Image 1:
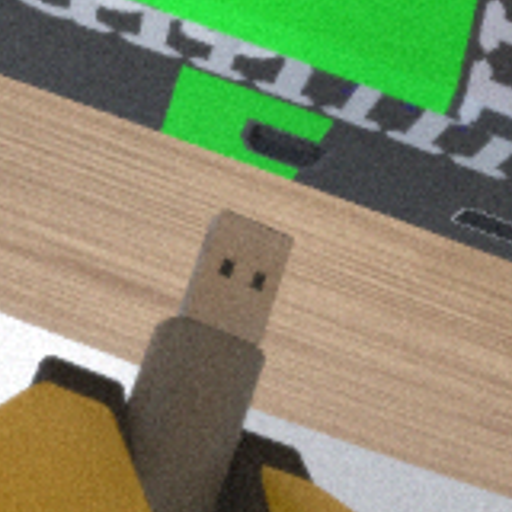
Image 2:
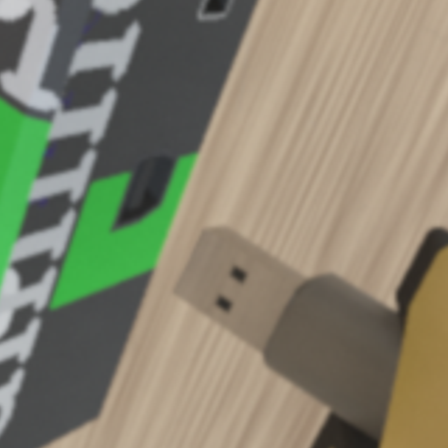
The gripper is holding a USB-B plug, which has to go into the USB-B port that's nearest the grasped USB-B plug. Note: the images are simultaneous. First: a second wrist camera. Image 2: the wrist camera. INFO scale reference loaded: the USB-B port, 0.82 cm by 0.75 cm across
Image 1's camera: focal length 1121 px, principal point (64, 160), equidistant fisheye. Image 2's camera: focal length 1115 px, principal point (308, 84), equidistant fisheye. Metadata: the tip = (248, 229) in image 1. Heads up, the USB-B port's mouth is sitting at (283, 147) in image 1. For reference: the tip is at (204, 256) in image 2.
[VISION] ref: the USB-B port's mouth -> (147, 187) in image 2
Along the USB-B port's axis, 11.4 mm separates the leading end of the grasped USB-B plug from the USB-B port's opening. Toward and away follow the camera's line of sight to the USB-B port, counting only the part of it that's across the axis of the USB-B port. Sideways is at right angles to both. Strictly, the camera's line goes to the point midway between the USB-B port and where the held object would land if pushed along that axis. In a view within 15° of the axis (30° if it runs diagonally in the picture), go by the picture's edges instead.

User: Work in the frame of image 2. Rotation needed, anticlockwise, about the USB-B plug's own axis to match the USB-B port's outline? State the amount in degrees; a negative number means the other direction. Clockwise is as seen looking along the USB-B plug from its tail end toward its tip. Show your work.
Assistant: Across its tip, its midline runs from (189, 288) to (220, 224)
Matched to the USB-B port, that would run from (192, 287) to (217, 225)
So it's rolled about 9° clockwise
=> 9
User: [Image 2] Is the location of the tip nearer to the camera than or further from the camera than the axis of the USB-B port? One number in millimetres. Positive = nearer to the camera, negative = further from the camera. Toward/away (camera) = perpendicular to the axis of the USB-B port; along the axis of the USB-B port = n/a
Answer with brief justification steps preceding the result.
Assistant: Image 2: tip at (204, 256), USB-B port at (147, 187)
Image 1: tip at (248, 229), USB-B port at (283, 147)
Let g be the gap along the axis, d the offset away from image 2's camera, and s the offset downward in image 2
s ≈ 2.8 mm
In image 2 it looks 9.1 mm out along the axis: 0.9 g + 0.44 d - 0.01 s = 9.1
In image 1 it looks -0.9 mm across the axis (right is positive): -0.57 d - 0.82 s = -0.9
Solving: g = 11.3 mm, d = -2.4 mm
=> 2.4
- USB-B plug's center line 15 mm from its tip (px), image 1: (201, 365)
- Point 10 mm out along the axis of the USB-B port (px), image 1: (256, 230)
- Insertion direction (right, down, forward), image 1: [0.35, -0.89, 0.30]
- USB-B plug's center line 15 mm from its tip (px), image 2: (320, 332)
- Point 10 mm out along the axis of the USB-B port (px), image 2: (216, 233)
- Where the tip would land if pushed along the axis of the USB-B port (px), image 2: (124, 202)
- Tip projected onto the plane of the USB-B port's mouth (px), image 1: (280, 132)
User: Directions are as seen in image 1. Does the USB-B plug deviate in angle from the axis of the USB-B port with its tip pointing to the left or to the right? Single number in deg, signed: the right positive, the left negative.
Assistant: 0
